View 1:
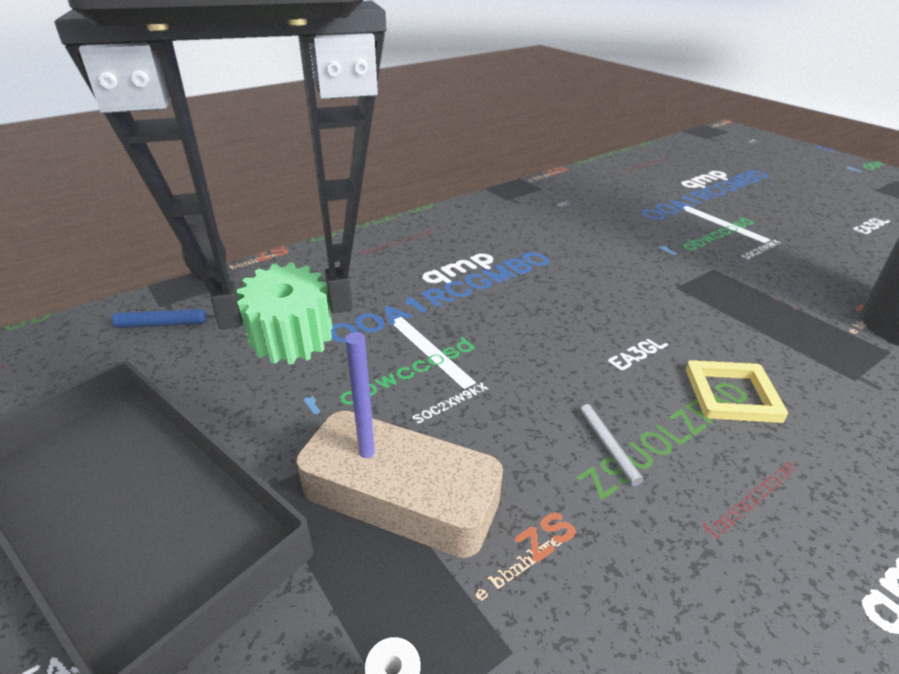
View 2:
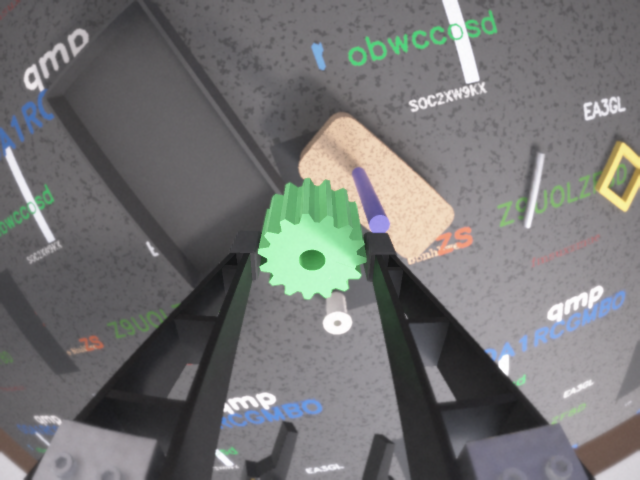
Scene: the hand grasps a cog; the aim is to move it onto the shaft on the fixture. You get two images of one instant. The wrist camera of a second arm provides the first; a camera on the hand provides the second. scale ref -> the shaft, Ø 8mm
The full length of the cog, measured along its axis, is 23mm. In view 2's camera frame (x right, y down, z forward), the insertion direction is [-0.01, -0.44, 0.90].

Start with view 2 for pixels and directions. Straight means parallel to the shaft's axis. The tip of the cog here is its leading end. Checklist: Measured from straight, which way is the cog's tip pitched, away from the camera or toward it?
The tip is pitched 9° toward the camera.

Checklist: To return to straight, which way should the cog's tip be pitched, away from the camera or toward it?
The tip should be pitched 9° away from the camera.

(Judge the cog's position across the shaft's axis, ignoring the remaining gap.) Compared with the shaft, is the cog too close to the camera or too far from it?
Too close

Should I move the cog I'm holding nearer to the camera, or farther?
I should move it farther.

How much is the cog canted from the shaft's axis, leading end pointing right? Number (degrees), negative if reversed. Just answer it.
+2

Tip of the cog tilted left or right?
Right

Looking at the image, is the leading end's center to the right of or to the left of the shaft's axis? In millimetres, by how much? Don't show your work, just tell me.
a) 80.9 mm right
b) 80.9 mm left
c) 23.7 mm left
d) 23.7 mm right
c
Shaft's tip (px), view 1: (355, 338)
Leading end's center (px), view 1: (290, 333)
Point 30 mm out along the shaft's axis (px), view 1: (348, 275)
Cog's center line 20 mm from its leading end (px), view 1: (283, 297)
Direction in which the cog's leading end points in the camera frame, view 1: [-0.05, 0.70, 0.72]
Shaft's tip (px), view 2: (379, 224)
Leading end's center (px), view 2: (312, 219)
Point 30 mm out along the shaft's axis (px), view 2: (395, 264)
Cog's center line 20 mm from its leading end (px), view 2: (312, 253)
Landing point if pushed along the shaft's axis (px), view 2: (312, 214)
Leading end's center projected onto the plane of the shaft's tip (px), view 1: (292, 342)
